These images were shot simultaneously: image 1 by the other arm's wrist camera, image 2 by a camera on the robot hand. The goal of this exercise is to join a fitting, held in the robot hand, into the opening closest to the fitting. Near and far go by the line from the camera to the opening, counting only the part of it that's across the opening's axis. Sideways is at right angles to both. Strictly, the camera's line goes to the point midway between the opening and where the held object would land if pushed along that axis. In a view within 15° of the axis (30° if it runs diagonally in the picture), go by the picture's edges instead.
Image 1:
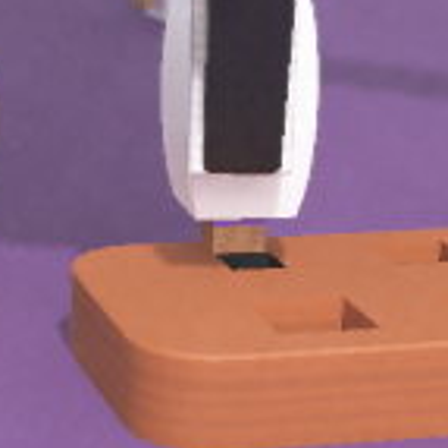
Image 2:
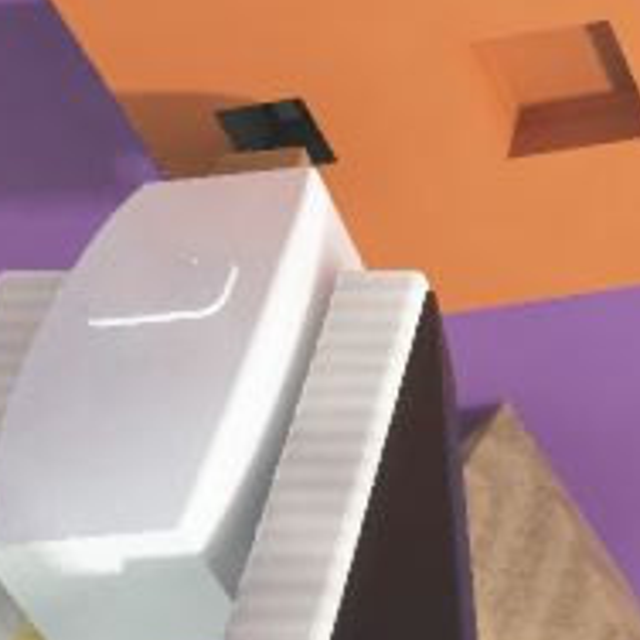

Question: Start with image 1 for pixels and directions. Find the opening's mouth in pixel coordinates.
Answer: (250, 261)
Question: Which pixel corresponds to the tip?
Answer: (232, 245)
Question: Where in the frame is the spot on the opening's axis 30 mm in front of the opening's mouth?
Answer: (259, 24)
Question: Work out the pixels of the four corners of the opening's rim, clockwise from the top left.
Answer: (215, 254), (269, 251), (287, 267), (232, 270)
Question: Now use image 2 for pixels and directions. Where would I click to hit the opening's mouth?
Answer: (276, 137)
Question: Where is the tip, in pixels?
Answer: (278, 179)
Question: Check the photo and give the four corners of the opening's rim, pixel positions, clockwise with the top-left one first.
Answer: (212, 111), (301, 96), (339, 162), (252, 176)
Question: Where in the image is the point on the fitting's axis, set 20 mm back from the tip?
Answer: (193, 404)
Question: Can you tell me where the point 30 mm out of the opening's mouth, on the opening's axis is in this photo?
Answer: (141, 487)
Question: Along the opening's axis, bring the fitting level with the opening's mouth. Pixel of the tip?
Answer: (285, 159)
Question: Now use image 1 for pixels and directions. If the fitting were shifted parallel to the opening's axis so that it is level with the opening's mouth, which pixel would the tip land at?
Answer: (231, 261)
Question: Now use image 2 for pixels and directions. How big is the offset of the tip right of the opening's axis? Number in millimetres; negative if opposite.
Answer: 1.2
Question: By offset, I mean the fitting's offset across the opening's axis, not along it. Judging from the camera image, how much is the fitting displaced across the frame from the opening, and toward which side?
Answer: 1.2 mm toward the right
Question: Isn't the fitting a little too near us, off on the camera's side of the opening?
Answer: No
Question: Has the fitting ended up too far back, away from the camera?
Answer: Yes
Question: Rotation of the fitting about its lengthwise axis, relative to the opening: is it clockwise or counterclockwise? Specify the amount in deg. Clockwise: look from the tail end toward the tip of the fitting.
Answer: 4° clockwise
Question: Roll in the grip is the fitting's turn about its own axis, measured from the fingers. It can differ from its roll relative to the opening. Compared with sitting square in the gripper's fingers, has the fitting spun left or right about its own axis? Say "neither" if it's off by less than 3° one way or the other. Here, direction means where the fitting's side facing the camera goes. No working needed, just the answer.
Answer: left
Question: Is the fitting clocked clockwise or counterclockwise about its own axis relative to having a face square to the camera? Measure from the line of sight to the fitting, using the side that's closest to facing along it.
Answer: counterclockwise
